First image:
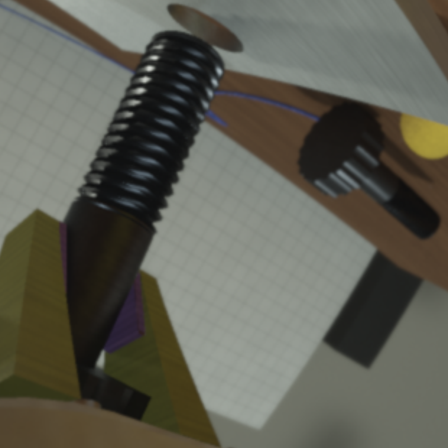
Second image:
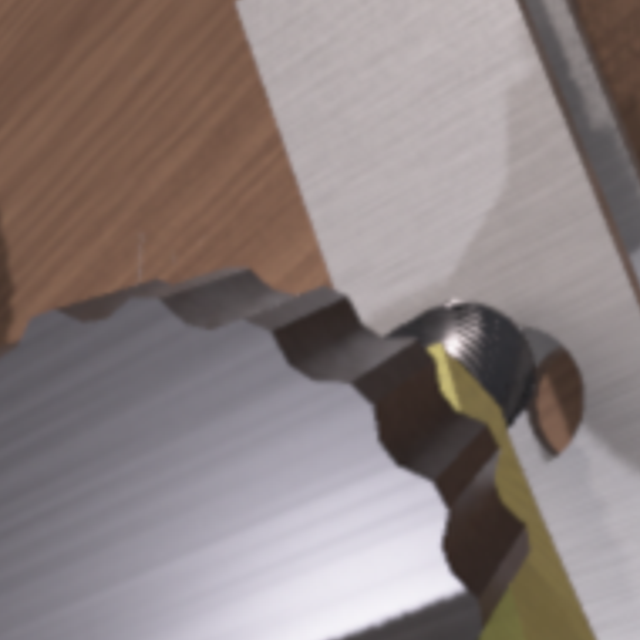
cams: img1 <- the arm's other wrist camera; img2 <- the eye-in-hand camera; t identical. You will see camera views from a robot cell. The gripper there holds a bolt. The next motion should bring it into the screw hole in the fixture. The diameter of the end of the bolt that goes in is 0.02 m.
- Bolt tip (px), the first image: (188, 54)
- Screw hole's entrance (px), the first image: (205, 28)
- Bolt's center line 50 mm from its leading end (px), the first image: (103, 240)
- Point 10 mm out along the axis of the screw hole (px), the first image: (184, 64)
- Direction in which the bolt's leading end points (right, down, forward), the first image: [0.42, -0.90, 0.15]
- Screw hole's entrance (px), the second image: (514, 398)
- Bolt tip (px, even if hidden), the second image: (466, 369)
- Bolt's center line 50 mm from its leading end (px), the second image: (347, 469)
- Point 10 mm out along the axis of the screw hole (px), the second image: (485, 396)
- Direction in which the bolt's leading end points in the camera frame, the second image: [0.36, -0.23, 0.90]
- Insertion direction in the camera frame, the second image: [0.53, 0.02, 0.85]
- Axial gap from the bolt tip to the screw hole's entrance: 6 mm
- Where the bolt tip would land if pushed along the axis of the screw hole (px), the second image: (485, 371)
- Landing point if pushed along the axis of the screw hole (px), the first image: (200, 33)
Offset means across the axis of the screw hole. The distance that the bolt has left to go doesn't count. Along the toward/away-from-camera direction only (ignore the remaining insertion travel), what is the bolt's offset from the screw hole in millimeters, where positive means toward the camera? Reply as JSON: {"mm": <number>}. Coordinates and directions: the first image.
{"mm": -6}
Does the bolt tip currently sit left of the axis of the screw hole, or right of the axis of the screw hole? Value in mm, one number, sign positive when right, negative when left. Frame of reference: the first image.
0
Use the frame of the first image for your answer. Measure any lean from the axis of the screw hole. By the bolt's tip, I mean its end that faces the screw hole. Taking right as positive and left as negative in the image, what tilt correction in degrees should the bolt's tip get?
5°
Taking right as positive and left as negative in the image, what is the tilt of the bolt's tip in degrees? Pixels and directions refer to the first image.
-5°
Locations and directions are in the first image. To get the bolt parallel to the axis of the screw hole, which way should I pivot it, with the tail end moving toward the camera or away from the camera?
Away
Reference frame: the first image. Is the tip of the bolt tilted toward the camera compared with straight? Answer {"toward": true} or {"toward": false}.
{"toward": false}
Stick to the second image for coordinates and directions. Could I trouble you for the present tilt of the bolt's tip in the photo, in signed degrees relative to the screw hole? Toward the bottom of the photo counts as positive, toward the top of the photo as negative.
-13°
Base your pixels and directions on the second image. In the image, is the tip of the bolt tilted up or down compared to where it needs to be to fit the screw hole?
up
